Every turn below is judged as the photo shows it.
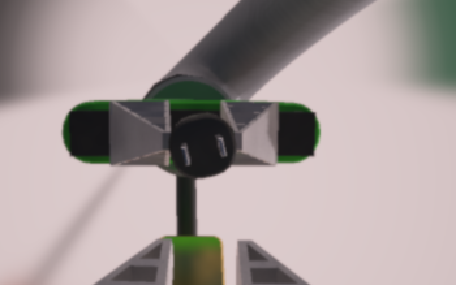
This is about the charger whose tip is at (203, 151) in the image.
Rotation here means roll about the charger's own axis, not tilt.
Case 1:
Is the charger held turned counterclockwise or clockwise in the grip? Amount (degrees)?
counterclockwise, 14 degrees

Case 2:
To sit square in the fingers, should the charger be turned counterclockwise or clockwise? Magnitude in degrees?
clockwise, 14 degrees
